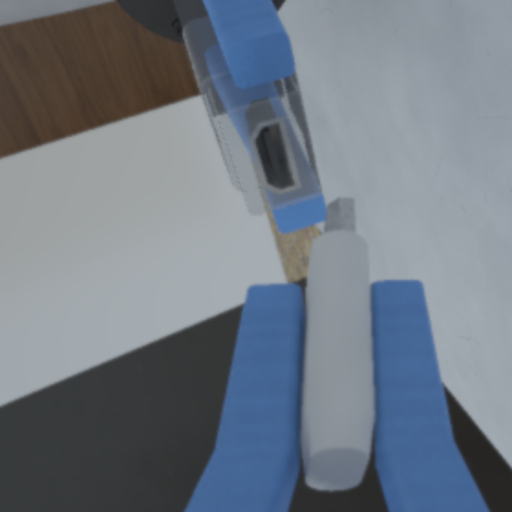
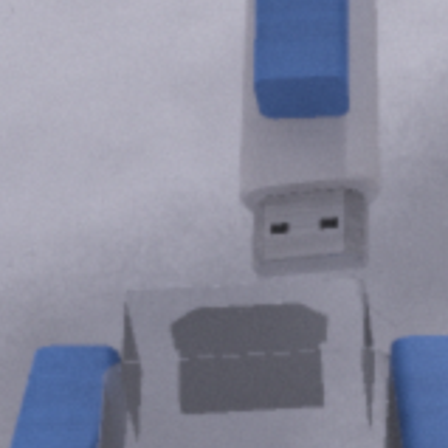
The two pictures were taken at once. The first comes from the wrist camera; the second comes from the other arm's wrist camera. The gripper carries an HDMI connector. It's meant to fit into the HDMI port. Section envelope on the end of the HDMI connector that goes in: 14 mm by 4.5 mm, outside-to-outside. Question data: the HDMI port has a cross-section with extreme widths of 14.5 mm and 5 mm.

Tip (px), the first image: (337, 223)
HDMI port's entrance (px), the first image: (274, 158)
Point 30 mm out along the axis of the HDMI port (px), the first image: (318, 268)
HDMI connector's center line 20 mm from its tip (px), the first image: (336, 315)
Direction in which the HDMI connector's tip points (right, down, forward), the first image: [-0.05, -0.77, 0.64]
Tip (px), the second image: (308, 266)
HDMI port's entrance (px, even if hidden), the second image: (249, 326)
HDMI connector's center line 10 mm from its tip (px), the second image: (309, 192)
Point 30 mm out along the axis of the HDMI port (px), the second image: (243, 137)
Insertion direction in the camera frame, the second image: [0.08, 0.77, -0.63]
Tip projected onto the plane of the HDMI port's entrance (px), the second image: (316, 360)
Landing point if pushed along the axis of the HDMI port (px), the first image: (316, 177)
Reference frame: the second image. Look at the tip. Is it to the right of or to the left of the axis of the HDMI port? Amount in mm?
Right, 7 mm
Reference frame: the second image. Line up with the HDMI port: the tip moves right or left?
Left
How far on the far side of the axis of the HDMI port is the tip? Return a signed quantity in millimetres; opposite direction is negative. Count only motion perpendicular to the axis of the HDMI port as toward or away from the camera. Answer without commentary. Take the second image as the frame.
7
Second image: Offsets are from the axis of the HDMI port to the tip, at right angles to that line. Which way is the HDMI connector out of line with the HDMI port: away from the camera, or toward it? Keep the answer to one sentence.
It is out of line away from the camera.
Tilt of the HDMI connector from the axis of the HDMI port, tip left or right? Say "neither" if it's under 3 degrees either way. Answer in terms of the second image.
Left
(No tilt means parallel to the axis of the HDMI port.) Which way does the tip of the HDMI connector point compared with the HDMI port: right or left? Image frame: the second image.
Left
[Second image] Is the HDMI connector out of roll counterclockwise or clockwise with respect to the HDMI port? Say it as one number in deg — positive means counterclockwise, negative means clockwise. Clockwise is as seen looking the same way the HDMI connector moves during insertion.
-15
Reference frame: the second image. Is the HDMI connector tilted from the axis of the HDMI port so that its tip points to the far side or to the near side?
Far side
